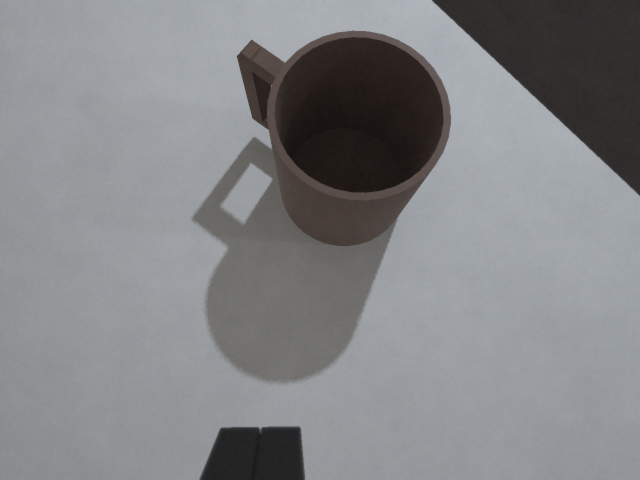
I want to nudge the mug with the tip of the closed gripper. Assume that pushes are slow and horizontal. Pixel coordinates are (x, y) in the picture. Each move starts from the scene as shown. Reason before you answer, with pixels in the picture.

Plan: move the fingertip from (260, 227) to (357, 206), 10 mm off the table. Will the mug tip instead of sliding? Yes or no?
Center of mass: (340, 154)
The push is 10 mm up, and the edge of the base is 46 mm past the center of mass.
Tipping takes table friction over about 4.6, and most tables have less.
Answer: No

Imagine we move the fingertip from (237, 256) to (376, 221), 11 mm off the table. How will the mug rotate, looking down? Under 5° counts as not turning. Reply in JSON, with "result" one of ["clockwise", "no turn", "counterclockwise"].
Center of mass: (340, 154)
Looking along the push, its line passes 37 mm right of the center of mass.
Pushing on the right turns it counterclockwise.
Answer: {"result": "counterclockwise"}
